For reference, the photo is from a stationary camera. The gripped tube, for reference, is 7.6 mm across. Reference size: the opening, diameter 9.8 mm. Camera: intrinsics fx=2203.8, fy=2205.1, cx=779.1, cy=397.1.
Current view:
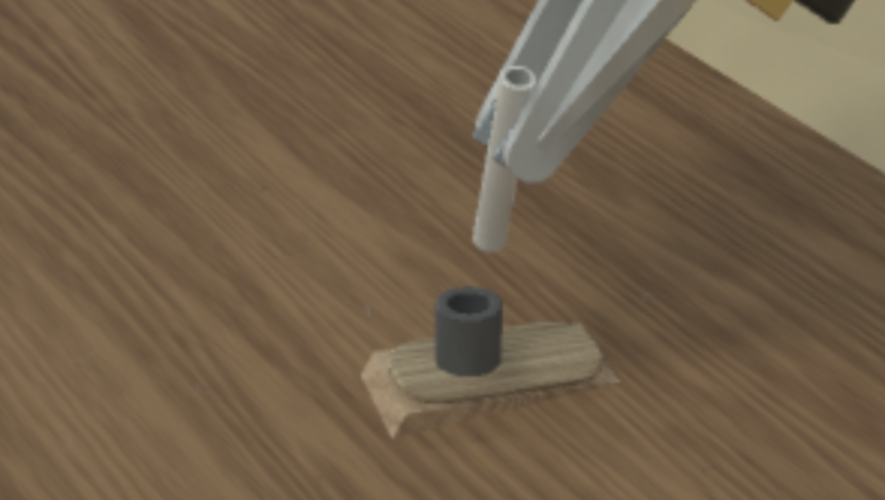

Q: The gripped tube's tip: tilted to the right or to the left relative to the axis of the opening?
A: left

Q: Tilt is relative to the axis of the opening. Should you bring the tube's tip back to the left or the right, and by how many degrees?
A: The right, 6°

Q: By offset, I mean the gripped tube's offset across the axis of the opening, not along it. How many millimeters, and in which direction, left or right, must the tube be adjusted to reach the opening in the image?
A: 4.3 mm, left

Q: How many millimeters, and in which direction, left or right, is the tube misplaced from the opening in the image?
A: 4.3 mm, right

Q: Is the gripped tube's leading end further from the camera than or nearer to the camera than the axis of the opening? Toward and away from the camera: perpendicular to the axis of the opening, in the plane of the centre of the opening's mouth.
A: further

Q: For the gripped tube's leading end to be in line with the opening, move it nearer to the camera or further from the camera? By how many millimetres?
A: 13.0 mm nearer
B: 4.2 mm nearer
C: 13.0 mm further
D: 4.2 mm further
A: A

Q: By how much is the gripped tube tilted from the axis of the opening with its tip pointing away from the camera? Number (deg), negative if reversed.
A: 17

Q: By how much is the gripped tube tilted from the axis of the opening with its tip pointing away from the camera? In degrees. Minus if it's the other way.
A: 17

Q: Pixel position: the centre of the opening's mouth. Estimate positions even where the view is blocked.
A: [469, 302]

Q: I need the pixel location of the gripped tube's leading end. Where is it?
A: [489, 239]

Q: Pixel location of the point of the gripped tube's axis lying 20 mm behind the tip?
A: [500, 177]

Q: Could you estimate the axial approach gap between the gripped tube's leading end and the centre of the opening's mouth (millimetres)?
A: 9.3

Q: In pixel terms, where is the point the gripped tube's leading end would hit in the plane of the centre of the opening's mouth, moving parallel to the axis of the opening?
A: [488, 274]
